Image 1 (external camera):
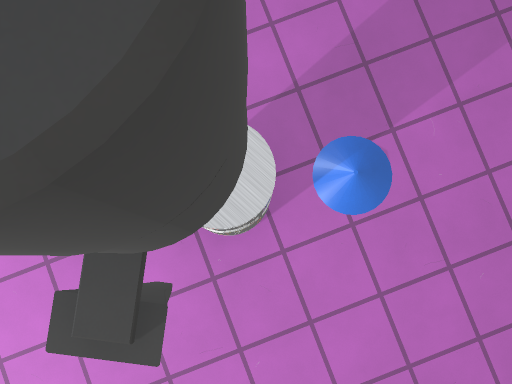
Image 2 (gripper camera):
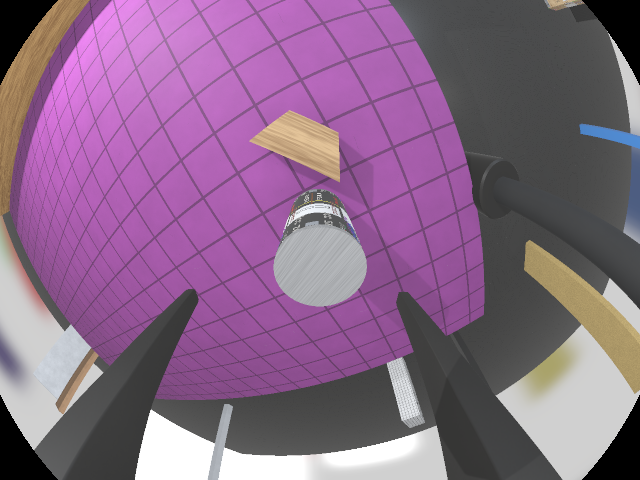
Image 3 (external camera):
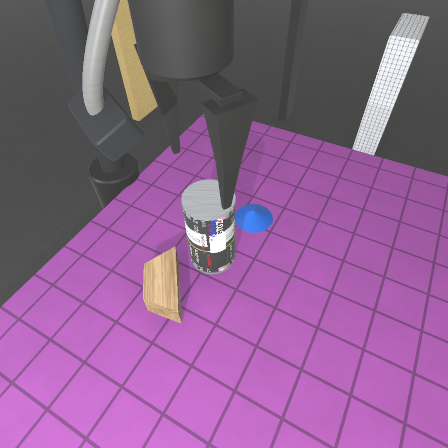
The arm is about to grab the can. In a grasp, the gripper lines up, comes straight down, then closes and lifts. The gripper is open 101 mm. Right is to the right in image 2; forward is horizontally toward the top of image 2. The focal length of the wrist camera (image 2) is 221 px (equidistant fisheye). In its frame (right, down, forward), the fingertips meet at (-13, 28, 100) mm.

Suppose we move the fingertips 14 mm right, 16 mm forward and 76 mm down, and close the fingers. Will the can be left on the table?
Yes

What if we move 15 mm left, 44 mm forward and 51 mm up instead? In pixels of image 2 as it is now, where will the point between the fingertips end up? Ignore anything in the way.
(182, 291)

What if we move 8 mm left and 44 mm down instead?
(285, 255)

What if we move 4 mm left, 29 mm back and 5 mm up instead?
(288, 346)
